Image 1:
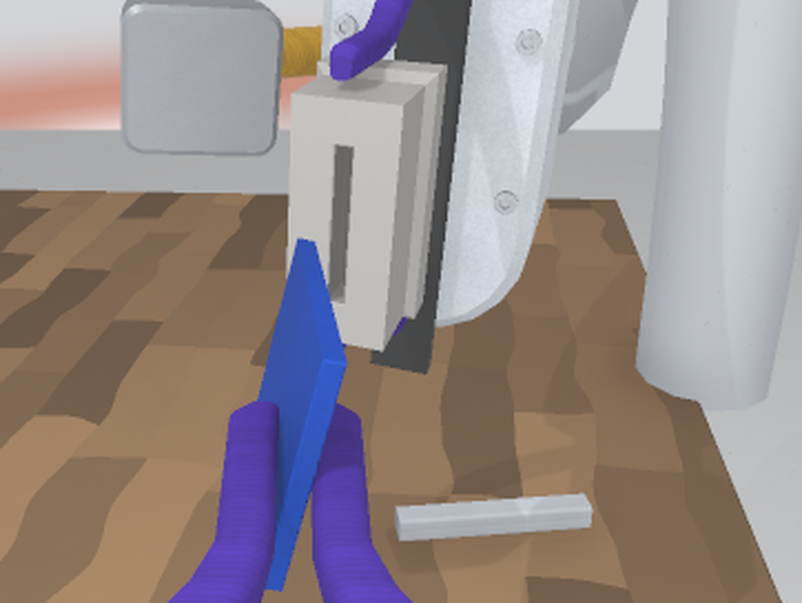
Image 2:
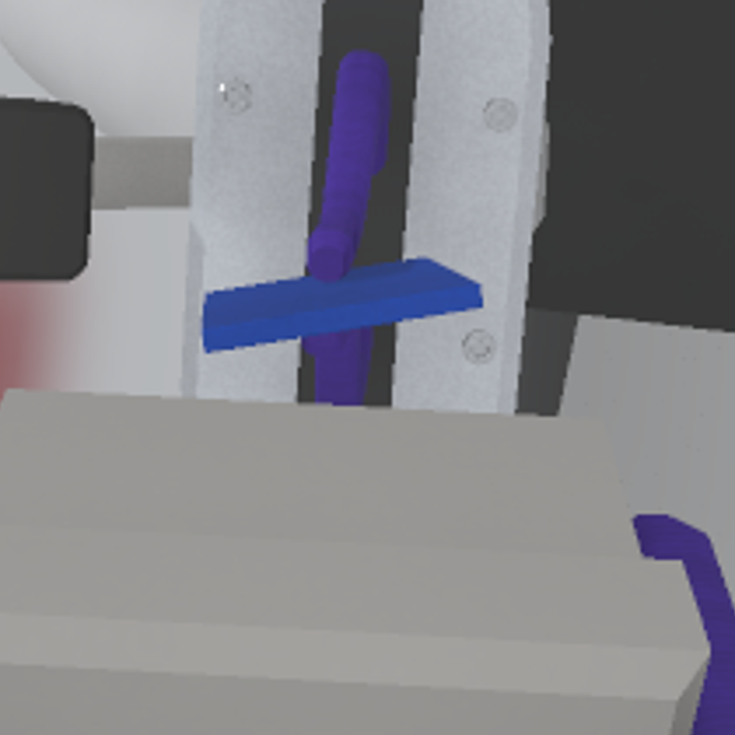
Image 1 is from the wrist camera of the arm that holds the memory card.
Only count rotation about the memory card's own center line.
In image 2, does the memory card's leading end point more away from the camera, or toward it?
Toward

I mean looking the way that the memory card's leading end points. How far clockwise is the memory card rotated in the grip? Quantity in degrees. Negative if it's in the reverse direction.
13
